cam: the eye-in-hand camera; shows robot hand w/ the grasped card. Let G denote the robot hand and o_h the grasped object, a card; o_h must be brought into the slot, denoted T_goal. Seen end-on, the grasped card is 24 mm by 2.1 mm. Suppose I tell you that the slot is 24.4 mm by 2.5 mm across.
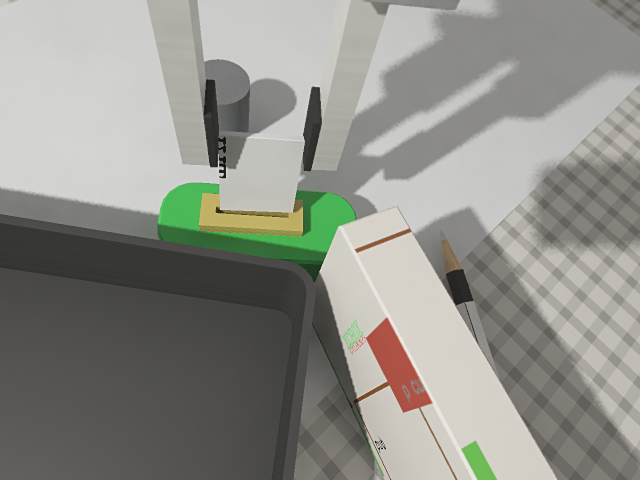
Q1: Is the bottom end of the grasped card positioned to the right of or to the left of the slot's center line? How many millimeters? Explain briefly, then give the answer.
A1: Bottom at (256, 209), slot at (252, 212)
Gap along the axis ≈ 1.4 mm
Pushed straight in, it lands at (256, 211)
Its miss has a component of 3.9 px to the right
Scale that way ≈ 3.0 px/mm
Offset = 3.9 / 3.0 = 1.3 mm
So: right, 1.3 mm
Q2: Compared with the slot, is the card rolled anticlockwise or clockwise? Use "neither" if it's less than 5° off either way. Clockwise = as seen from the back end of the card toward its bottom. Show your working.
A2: Across its bottom, its midline runs from (220, 207) to (292, 210)
Matched to the slot, that would run from (220, 206) to (292, 211)
So it's rolled about 2° anticlockwise
So: neither
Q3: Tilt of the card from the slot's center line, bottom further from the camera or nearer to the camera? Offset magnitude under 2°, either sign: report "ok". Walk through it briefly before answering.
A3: If it were straight, the card would be seen about 30° from end-on
It's seen about 40° from end-on
Its back end leans 40 - 30 = 10° further from the camera, so its bottom points nearer to the camera
So: nearer
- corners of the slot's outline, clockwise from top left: (215, 206), (288, 211), (288, 217), (215, 213)
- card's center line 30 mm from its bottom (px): (261, 141)
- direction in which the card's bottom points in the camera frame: [-0.16, 0.59, 0.79]
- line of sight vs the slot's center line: 29°
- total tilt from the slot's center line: 11°
